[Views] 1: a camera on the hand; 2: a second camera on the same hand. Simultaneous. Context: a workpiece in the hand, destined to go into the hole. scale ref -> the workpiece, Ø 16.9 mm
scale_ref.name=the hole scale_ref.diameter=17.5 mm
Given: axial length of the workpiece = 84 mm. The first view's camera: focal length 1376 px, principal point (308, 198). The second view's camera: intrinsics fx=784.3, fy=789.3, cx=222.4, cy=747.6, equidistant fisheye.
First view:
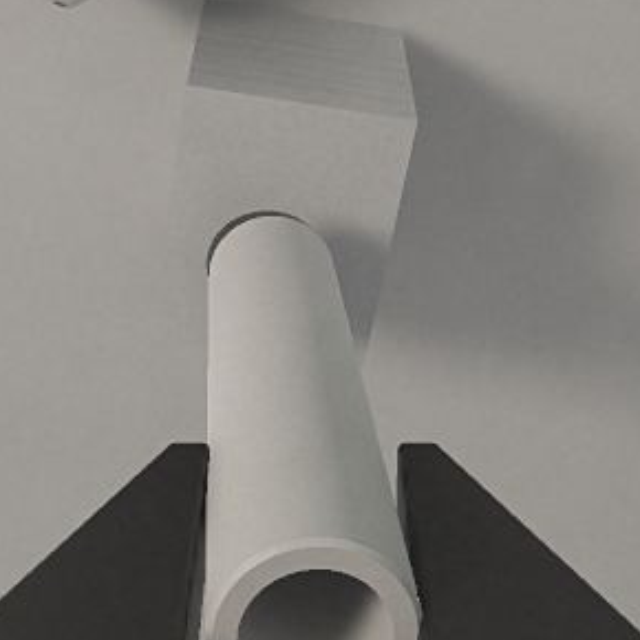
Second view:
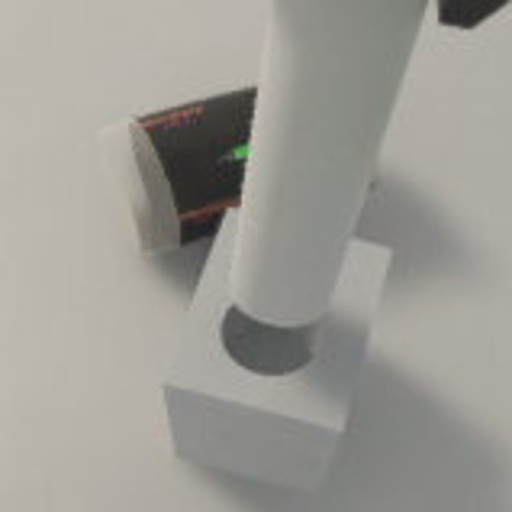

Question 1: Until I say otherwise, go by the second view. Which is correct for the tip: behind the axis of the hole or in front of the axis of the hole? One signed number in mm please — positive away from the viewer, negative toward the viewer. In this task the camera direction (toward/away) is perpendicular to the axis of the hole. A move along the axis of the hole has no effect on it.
4
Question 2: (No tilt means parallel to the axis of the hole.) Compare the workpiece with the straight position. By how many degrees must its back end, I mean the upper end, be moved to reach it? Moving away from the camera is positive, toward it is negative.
-10.0°
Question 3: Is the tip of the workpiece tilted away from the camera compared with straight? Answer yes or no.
no
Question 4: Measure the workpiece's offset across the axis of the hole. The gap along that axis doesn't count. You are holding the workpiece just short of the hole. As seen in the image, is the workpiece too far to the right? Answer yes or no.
Yes
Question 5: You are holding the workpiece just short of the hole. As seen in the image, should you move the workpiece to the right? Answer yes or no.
No
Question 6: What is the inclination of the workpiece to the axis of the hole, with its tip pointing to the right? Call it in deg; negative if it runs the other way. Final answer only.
-3.7
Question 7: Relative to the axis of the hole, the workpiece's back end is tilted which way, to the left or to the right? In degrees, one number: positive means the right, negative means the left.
3.7
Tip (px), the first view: (271, 275)
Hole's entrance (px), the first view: (267, 265)
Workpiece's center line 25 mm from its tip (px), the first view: (280, 346)
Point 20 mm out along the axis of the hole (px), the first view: (263, 340)
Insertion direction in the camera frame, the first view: [0.00, -0.44, 0.90]
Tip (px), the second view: (280, 288)
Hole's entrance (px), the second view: (270, 332)
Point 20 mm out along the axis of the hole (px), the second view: (277, 270)
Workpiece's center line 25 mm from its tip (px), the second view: (306, 178)
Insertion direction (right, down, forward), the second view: [0.00, -0.02, 1.00]
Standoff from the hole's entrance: 9 mm
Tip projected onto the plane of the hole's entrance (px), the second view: (277, 316)
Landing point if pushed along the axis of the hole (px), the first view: (273, 243)
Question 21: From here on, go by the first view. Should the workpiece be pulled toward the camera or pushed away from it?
pushed
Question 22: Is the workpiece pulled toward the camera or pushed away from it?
pulled
